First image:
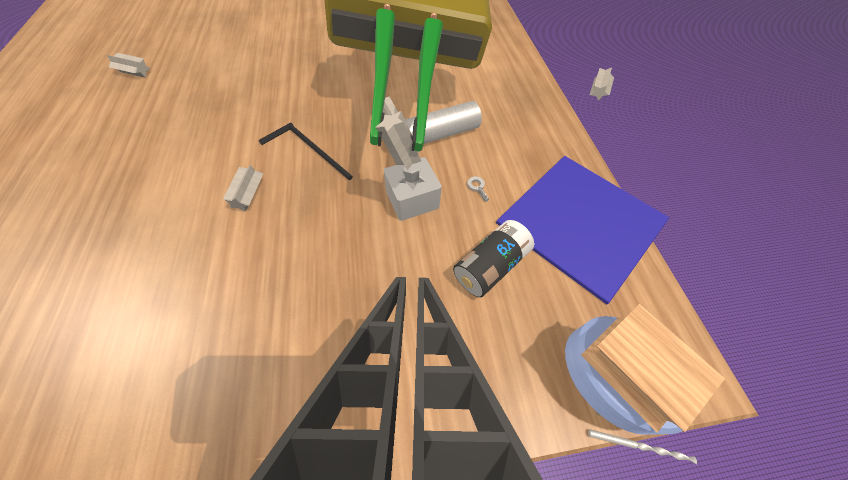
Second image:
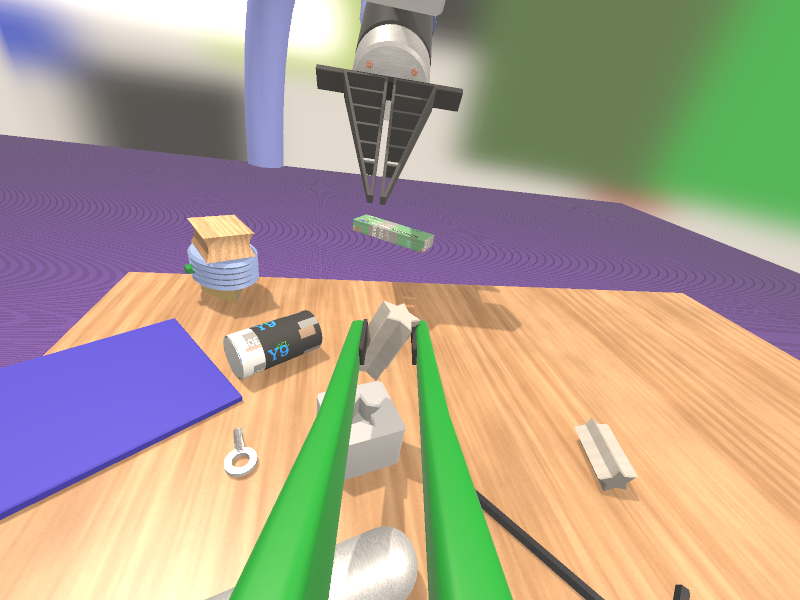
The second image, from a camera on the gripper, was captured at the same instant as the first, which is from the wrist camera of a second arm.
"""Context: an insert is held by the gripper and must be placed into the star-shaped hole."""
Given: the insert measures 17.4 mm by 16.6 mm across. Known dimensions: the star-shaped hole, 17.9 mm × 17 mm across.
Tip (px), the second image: (367, 364)
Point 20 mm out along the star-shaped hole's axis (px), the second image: (364, 378)
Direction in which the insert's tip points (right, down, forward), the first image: [0.33, 0.54, 0.78]
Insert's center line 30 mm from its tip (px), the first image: (390, 122)
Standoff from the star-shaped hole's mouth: 22.8 mm
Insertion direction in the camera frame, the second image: [-0.14, 0.85, 0.50]
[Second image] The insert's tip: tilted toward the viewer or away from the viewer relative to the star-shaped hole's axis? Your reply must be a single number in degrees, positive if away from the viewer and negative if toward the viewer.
3
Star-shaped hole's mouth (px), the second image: (360, 410)
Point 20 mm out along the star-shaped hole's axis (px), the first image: (411, 157)
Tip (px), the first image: (409, 160)
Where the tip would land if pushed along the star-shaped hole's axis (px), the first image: (410, 184)
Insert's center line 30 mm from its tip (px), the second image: (400, 316)
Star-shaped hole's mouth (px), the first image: (412, 178)
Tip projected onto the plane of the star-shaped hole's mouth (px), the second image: (363, 401)
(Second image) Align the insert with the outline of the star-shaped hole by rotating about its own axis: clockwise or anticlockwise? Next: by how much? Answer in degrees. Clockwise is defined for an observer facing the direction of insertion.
Anticlockwise, 13 deg
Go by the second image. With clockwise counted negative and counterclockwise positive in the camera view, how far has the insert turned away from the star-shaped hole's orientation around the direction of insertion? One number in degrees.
-13°
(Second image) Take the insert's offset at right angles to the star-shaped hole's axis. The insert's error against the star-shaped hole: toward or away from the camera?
Away
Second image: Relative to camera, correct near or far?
Near
